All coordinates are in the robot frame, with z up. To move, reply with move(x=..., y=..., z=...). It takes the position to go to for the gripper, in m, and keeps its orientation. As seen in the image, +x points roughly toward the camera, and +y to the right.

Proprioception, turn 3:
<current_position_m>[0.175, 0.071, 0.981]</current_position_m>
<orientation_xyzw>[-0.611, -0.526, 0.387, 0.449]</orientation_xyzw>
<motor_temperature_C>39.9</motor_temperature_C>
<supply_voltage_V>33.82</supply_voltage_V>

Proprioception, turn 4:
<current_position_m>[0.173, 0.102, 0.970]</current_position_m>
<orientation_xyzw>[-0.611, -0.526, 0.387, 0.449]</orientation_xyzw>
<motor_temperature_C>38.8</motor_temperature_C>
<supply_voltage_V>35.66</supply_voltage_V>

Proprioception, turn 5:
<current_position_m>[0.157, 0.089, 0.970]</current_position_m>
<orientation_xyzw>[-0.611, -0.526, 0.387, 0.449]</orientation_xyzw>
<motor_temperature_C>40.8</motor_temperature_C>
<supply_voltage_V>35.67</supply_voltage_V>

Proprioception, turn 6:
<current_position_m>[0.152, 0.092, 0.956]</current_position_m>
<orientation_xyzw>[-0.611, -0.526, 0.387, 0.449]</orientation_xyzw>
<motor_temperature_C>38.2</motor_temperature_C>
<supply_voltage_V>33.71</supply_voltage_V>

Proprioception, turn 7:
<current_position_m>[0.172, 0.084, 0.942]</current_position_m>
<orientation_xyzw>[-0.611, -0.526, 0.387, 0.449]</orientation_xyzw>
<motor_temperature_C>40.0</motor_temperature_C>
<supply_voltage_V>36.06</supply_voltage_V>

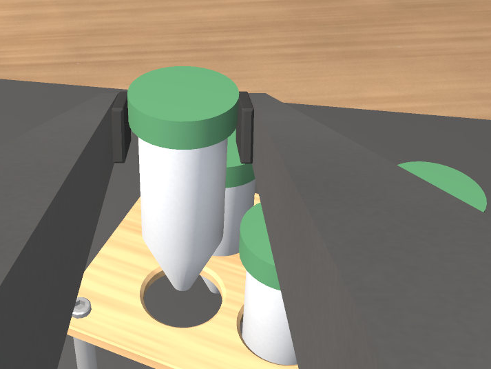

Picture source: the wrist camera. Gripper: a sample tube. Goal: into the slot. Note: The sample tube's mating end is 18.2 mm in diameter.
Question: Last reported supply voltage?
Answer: 36.06 V

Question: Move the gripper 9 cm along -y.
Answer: move(x=0.172, y=-0.006, z=0.942)
